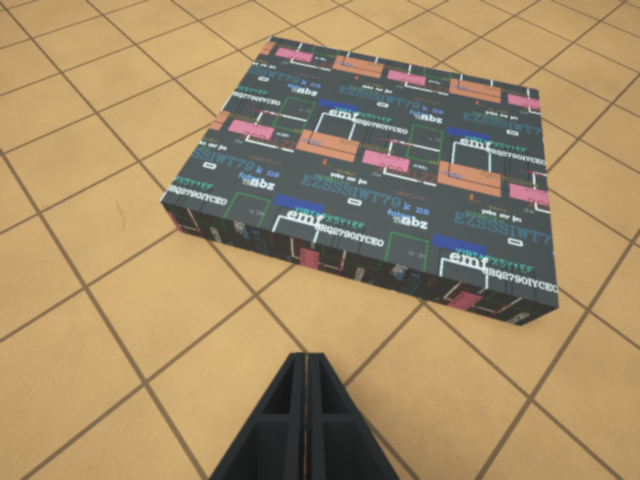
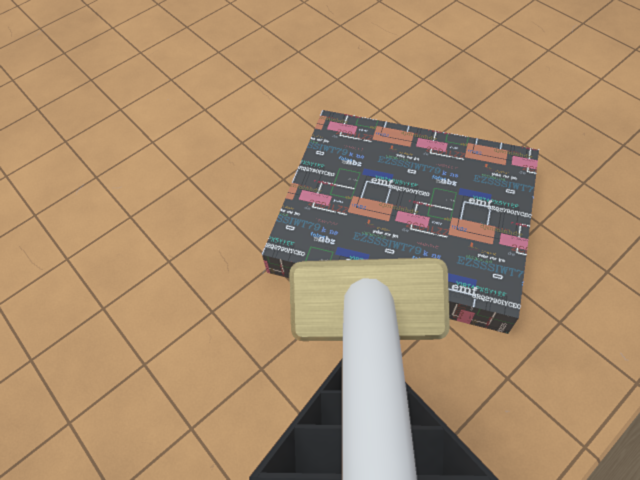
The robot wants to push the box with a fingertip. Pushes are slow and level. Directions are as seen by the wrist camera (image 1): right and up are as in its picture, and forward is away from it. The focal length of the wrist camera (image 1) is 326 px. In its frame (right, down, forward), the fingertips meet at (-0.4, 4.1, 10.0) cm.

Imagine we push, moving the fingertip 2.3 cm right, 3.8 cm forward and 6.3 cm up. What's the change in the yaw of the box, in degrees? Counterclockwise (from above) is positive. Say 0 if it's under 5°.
0

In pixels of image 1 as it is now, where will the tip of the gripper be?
(364, 188)

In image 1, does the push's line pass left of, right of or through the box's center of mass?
Through it
